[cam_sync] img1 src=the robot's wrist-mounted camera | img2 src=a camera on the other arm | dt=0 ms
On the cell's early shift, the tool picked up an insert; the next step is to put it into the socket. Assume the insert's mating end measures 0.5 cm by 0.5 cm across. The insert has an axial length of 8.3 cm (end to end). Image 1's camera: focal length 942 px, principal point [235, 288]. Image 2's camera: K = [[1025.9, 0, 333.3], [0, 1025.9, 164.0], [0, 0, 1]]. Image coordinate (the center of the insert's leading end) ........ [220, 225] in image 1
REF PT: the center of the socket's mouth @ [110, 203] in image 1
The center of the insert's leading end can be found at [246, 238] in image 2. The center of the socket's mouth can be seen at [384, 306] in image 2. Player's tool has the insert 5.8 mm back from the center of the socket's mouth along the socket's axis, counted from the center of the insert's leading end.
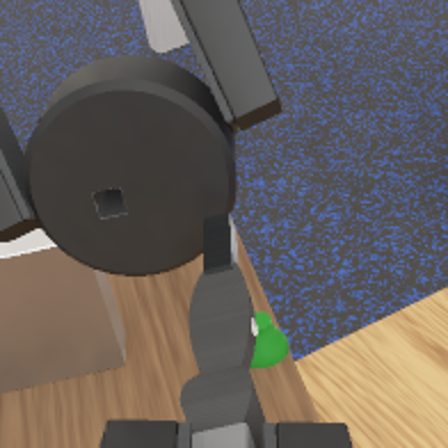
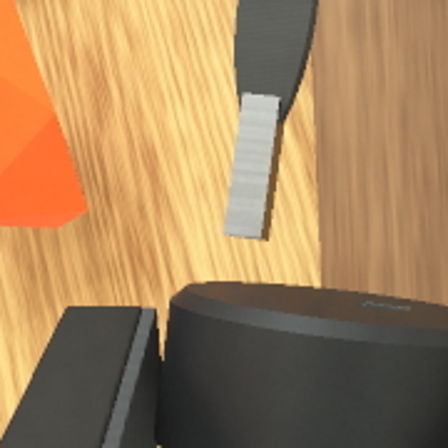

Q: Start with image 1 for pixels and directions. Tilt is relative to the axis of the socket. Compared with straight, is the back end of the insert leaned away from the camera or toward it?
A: Away from the camera
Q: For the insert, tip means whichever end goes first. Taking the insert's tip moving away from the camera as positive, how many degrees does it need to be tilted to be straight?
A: 3°
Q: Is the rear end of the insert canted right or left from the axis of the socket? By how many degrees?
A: 1° right
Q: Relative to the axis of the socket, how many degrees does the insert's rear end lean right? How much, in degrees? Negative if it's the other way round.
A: 1
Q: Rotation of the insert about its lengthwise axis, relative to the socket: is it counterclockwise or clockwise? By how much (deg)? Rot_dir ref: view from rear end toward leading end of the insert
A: 3° counterclockwise
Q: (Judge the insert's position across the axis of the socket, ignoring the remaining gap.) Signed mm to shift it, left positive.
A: 21 mm
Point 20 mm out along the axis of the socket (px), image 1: [98, 251]
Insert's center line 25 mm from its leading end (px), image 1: [222, 300]
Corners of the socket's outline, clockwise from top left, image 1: [92, 193], [119, 187], [127, 212], [100, 218]
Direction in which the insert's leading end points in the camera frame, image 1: [-0.02, -0.55, 0.84]
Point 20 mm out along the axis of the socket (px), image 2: [403, 140]
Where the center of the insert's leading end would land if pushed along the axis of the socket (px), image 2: [241, 282]
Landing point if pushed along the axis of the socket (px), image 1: [220, 212]
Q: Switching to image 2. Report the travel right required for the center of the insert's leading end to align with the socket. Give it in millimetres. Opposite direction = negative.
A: 18
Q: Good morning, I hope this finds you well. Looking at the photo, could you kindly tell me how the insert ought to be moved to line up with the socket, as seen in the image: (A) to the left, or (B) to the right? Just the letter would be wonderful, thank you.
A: B
